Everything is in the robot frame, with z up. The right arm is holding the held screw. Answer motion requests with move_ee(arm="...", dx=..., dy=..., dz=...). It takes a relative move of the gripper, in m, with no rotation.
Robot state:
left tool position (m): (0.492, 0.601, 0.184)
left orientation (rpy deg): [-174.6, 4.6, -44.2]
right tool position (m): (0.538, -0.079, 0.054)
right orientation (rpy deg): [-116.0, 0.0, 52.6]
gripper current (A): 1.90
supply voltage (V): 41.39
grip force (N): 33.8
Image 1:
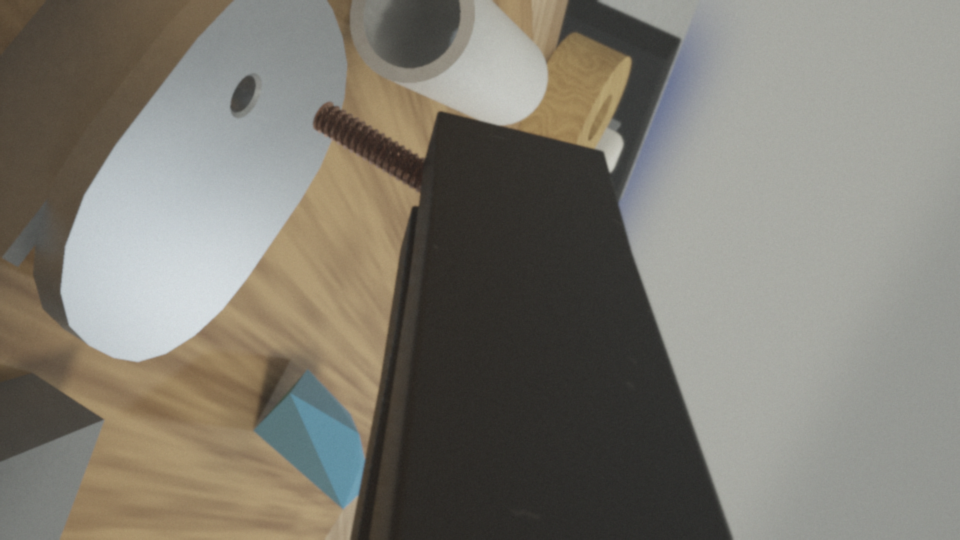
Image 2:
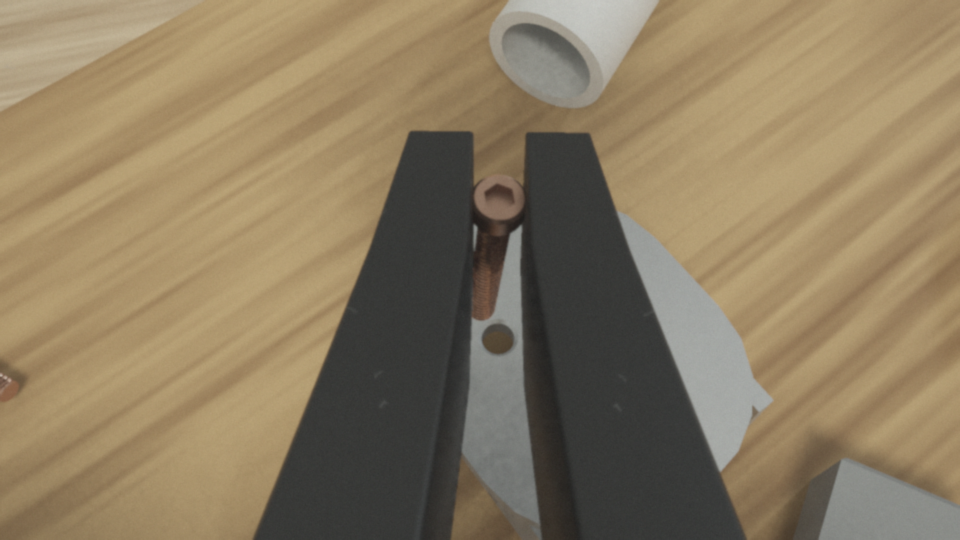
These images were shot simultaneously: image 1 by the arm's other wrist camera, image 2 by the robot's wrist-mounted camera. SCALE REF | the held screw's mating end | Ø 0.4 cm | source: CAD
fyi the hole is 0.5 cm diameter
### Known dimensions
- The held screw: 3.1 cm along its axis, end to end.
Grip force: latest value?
33.8 N
